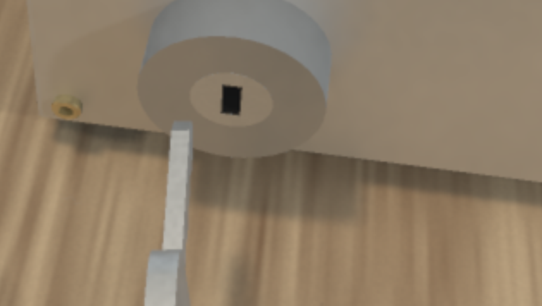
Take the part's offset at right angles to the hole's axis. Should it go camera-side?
No.

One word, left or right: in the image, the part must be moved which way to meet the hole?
right

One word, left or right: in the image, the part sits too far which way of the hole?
left

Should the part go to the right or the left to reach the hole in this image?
The right

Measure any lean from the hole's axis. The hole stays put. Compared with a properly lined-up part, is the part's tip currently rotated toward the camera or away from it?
The tip is rotated 3° toward the camera.

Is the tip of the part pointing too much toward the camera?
Yes

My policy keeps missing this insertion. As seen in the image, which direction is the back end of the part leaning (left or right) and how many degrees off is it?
Right, 7 degrees

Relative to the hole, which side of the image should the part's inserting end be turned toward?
Right

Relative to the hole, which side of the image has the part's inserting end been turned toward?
Left
